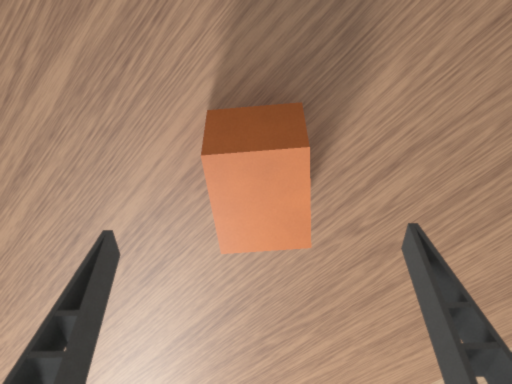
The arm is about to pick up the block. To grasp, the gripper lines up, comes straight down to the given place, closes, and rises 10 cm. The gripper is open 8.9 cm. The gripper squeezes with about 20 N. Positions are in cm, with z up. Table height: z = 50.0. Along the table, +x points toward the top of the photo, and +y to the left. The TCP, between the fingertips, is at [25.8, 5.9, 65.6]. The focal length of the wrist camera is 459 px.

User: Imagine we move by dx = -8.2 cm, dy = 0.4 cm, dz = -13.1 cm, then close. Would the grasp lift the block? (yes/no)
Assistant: yes

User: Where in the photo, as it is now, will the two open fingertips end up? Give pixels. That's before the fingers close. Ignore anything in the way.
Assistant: [180, 181] and [319, 178]

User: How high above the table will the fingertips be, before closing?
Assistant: 2.6 cm

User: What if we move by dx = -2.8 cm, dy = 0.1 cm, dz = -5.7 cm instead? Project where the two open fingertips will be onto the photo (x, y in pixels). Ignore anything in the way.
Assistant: [154, 191] and [355, 186]
